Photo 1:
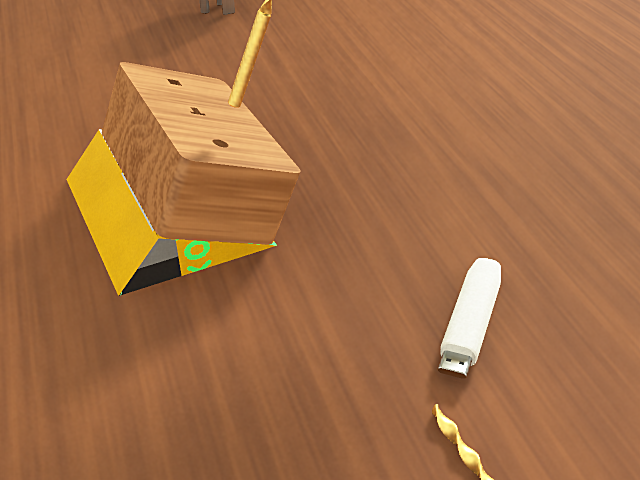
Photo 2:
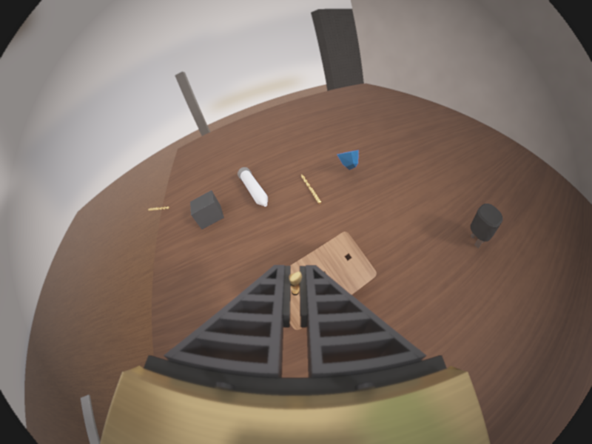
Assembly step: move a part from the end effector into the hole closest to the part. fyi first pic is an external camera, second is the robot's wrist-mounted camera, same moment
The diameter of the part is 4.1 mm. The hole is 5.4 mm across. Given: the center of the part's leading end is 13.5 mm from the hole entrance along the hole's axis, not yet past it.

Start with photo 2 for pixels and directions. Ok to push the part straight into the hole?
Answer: Yes. It's lined up and straight, so guide it straight in.
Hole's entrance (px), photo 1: (220, 143)
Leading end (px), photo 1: (233, 105)
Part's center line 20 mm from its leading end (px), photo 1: (253, 45)
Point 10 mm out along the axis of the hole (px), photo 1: (230, 115)
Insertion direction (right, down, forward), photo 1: [-0.35, 0.83, 0.43]
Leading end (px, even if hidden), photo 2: (295, 290)
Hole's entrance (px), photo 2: (295, 291)
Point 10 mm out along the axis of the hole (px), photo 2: (295, 290)
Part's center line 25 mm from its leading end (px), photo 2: (295, 287)
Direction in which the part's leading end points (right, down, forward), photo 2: [0.00, 0.38, 0.93]
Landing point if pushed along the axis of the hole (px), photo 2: (295, 292)
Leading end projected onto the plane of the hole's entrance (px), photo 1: (220, 143)
